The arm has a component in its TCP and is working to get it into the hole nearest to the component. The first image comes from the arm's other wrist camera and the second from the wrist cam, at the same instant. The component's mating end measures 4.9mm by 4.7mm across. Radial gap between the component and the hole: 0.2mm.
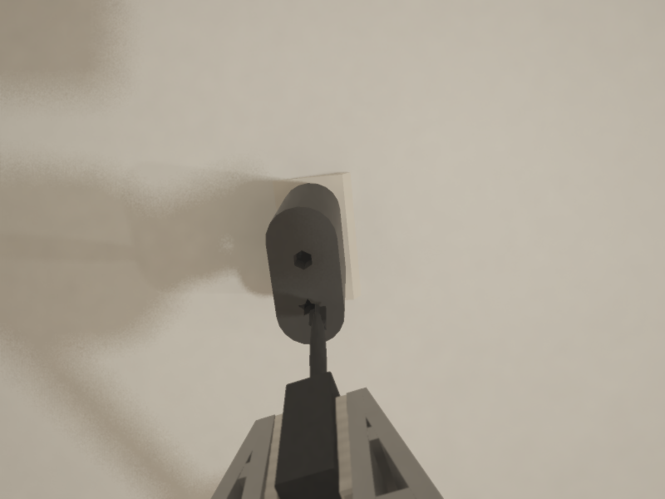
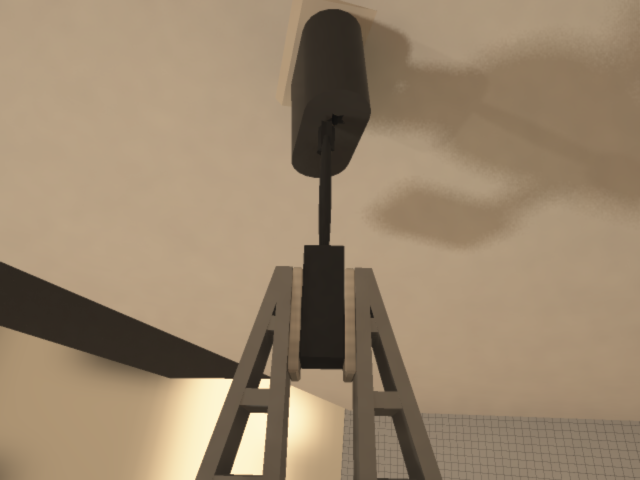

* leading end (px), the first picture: (318, 310)
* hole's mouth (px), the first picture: (308, 308)
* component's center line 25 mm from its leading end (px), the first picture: (318, 355)
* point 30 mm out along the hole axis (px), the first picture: (298, 362)
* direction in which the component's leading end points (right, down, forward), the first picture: [-0.02, -0.31, 0.95]
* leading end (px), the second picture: (326, 125)
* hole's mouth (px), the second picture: (336, 120)
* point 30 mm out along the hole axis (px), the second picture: (342, 204)
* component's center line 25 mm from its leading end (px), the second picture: (325, 195)
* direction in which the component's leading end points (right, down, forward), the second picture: [0.02, -0.88, 0.47]
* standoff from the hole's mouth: 2.5 mm
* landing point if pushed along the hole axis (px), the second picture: (326, 119)
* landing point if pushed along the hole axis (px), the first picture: (319, 306)

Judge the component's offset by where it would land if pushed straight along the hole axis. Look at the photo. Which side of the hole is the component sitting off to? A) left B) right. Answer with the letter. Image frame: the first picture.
B

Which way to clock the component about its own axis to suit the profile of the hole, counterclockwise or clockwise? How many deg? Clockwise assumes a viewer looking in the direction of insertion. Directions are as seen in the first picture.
13° clockwise

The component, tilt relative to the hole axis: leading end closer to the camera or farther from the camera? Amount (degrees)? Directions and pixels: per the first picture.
1° farther

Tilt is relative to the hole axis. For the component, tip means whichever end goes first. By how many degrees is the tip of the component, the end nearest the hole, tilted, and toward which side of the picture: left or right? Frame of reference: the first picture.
3° to the left

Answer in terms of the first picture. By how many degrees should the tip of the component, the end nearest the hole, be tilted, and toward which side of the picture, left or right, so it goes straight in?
3° to the right

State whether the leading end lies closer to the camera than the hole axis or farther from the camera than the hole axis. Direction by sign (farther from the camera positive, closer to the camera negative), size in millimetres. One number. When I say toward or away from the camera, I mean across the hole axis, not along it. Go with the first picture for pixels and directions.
-0.9

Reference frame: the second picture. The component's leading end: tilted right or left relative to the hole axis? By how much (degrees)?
3° right
